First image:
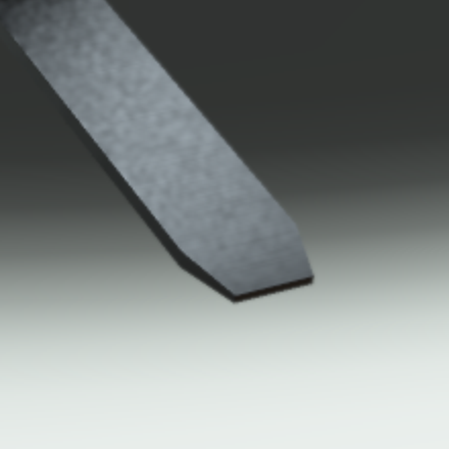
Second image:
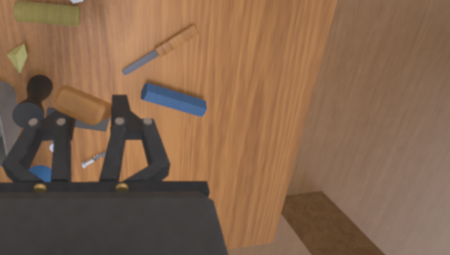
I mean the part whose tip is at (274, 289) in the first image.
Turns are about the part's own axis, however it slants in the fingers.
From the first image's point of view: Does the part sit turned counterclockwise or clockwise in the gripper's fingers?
counterclockwise

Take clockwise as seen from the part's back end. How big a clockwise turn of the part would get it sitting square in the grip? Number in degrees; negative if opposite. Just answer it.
-24
